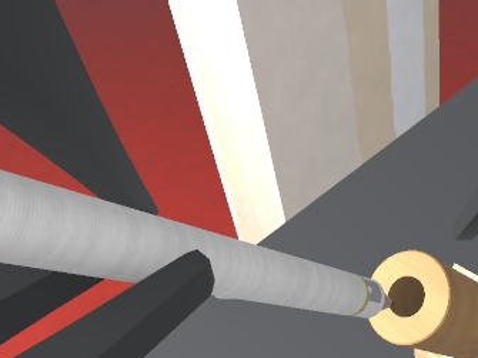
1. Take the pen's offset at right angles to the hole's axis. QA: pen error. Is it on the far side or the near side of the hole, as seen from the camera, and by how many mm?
Far side, 0.9 mm
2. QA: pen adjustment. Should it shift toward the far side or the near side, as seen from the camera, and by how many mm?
Near side, 0.9 mm
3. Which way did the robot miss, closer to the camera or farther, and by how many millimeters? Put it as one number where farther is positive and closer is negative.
+0.9 mm
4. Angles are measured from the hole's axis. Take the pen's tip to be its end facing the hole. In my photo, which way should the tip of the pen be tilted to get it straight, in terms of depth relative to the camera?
Toward the camera
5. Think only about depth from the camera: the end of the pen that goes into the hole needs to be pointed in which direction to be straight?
Toward the camera
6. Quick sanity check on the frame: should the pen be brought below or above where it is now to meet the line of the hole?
Above
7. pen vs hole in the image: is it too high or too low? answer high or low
low
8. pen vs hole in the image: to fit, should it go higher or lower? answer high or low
high
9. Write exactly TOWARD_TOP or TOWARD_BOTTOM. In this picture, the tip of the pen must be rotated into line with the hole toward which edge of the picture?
TOWARD_BOTTOM
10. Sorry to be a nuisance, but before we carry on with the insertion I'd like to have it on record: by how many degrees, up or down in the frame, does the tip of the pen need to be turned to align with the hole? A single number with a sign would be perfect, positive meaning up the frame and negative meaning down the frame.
-3°
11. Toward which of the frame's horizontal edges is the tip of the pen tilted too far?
Toward the top edge
